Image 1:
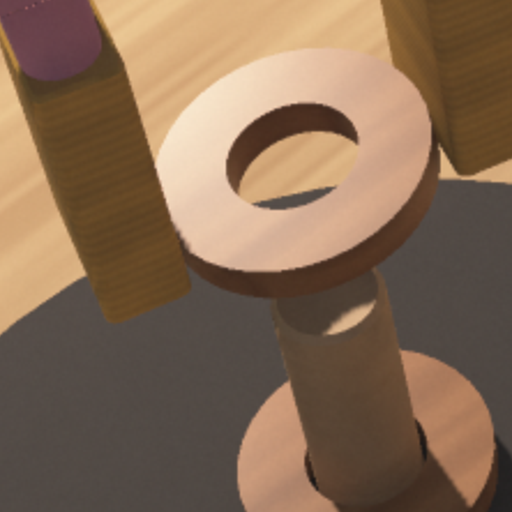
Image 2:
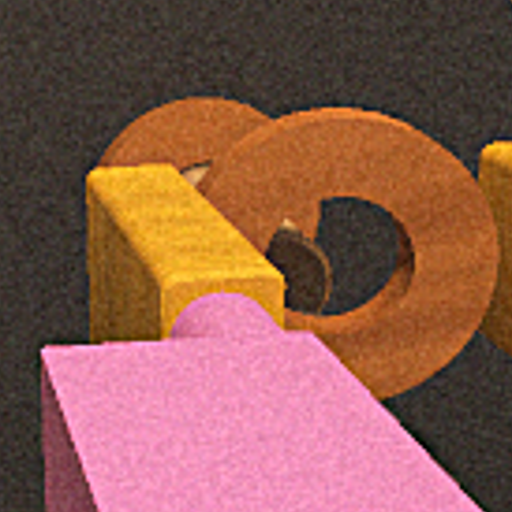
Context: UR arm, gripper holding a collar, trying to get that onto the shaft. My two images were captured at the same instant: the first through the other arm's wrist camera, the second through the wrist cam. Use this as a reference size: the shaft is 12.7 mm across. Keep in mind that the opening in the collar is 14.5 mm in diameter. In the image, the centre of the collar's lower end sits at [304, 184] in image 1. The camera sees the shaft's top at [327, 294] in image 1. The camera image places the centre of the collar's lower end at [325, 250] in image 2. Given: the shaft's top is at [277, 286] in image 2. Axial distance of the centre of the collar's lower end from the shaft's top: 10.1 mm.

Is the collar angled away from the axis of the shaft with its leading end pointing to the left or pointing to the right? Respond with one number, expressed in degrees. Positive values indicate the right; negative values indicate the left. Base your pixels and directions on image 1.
5.5
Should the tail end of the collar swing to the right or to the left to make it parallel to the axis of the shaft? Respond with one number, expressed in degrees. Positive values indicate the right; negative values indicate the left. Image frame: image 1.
5.5
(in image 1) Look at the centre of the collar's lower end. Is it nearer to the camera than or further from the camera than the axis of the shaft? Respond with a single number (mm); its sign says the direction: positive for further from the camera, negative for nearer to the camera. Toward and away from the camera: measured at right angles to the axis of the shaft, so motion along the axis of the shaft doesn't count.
7.4
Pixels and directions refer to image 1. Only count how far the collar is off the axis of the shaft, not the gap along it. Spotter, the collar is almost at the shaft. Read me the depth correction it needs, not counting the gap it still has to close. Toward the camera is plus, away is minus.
+7.4 mm
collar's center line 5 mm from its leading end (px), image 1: [292, 155]
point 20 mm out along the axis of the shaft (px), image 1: [298, 174]
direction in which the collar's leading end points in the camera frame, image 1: [0.12, 0.69, 0.71]
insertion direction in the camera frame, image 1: [0.03, 0.73, 0.68]
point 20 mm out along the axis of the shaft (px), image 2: [341, 353]
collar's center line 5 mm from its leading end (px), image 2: [338, 266]
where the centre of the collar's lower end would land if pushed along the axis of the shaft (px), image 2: [293, 223]
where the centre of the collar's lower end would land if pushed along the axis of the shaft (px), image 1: [318, 243]
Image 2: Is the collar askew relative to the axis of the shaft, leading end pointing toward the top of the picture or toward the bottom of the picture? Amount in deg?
up, 0.6°
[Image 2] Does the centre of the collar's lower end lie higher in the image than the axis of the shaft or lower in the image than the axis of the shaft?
higher
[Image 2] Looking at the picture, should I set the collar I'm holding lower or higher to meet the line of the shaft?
lower
